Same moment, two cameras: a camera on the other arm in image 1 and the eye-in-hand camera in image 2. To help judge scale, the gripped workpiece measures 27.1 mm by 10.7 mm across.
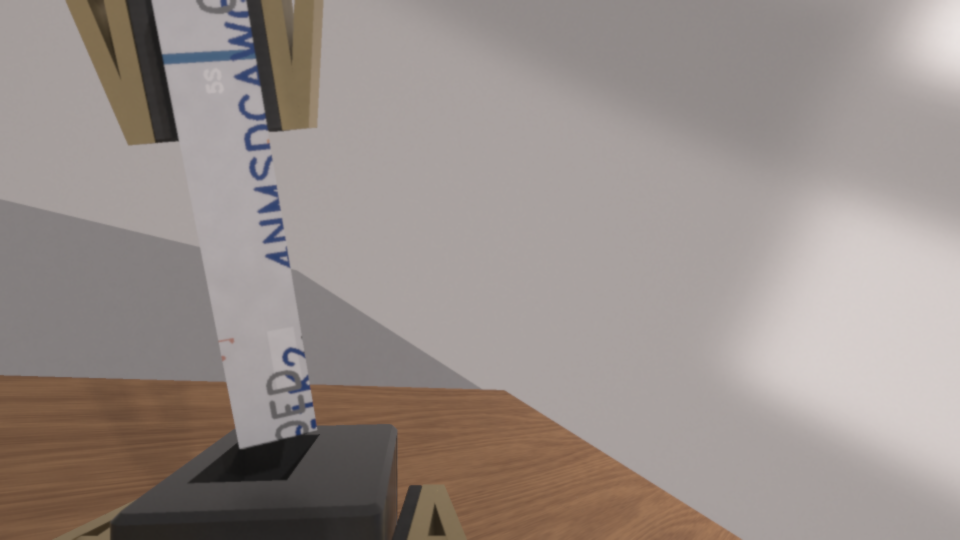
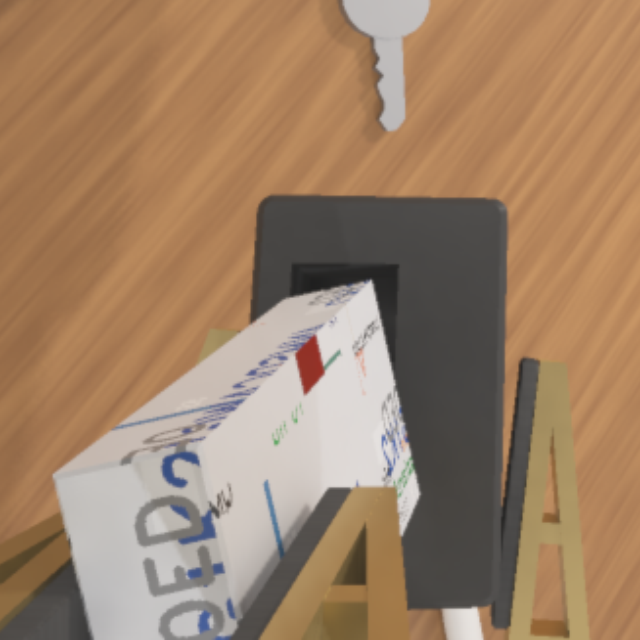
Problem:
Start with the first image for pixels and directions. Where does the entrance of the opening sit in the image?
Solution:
(263, 455)

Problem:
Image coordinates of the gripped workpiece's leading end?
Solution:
(276, 405)

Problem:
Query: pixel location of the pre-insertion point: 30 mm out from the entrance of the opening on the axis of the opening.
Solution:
(265, 273)

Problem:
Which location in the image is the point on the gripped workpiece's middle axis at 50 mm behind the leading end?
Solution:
(219, 88)

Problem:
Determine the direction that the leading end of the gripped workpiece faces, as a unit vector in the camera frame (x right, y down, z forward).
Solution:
[0.10, 0.97, 0.22]

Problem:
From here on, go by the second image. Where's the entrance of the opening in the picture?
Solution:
(339, 380)

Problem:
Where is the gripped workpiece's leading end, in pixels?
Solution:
(353, 396)

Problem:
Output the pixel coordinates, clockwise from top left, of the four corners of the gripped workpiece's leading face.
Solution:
(285, 298), (372, 279), (420, 493), (334, 512)

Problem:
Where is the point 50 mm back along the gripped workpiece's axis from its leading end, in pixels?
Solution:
(229, 562)

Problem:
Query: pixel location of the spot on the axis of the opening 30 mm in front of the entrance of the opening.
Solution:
(315, 379)

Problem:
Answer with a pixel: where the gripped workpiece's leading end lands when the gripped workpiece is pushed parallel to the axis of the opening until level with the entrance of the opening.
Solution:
(358, 395)

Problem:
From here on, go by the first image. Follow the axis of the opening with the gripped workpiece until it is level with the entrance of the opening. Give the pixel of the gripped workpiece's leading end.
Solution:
(275, 457)

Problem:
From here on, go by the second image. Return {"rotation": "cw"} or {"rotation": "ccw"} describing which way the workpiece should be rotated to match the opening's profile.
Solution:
{"rotation": "cw"}

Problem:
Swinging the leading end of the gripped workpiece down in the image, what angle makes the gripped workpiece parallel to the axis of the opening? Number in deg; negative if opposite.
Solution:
15

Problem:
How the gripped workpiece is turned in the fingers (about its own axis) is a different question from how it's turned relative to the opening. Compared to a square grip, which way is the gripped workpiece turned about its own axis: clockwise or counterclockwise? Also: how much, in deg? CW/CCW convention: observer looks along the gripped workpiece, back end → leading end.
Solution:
Counterclockwise, 13 degrees

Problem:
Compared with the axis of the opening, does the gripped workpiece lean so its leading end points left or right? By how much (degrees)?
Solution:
Right, 7 degrees

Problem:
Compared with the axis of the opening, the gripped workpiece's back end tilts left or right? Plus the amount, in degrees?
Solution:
Left, 7 degrees

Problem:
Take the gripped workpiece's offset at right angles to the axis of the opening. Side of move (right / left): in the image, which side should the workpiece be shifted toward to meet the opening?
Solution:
Left

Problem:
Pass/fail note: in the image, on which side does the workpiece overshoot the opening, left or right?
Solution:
Right

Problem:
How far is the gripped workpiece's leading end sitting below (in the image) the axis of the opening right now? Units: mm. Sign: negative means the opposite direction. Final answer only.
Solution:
2

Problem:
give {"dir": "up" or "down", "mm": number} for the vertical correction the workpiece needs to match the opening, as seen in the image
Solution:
{"dir": "up", "mm": 2}

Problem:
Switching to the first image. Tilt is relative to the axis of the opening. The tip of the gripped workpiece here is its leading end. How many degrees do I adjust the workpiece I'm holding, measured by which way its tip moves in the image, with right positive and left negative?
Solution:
-10°

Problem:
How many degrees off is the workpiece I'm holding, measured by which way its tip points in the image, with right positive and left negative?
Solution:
10°
